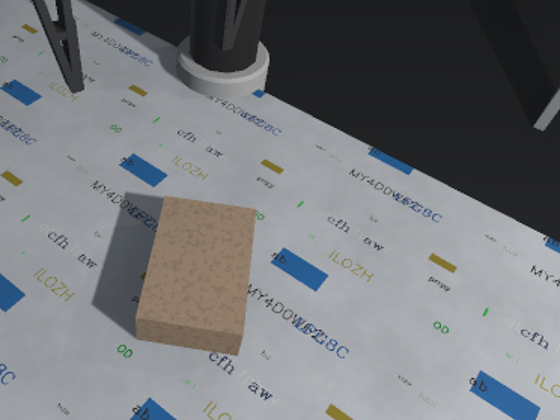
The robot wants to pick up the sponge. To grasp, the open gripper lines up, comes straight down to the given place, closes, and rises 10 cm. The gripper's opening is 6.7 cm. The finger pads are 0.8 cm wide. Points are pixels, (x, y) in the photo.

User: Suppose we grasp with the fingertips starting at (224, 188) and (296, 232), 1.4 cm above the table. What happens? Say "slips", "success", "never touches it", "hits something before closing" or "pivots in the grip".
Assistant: never touches it
